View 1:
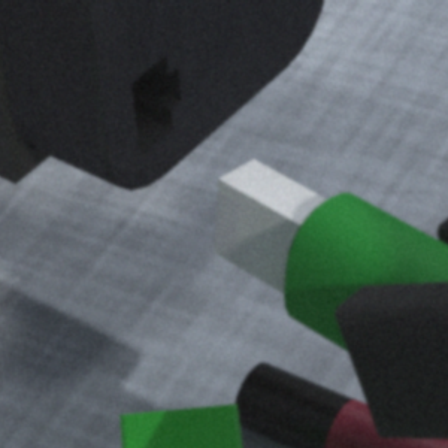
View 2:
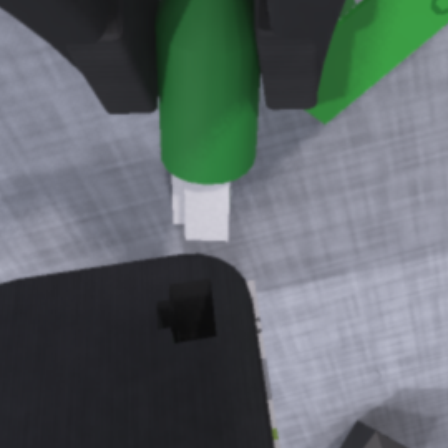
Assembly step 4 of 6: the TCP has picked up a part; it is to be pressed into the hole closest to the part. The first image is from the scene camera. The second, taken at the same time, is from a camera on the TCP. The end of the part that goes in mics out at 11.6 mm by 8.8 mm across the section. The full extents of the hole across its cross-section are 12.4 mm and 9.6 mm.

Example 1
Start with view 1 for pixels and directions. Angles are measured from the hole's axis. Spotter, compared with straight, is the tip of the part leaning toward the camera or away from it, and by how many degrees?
Away from the camera, 4°
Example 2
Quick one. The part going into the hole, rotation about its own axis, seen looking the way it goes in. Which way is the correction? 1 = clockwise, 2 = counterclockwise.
2
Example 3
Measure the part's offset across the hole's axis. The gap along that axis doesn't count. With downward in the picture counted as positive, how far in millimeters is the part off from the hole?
+7.7 mm
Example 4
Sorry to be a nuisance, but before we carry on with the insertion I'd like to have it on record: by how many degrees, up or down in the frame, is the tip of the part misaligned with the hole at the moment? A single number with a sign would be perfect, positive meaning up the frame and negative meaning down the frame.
+5°
